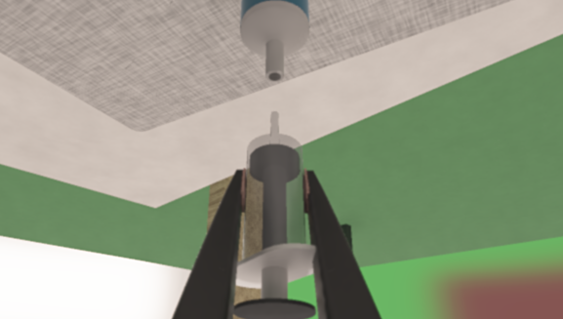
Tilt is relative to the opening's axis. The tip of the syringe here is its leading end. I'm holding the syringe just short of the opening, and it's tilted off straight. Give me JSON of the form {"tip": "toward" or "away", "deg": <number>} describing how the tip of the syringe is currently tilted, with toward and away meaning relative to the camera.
{"tip": "away", "deg": 7.9}

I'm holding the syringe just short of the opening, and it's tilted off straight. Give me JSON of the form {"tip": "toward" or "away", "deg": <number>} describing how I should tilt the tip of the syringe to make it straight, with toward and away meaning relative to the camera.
{"tip": "toward", "deg": 7.9}
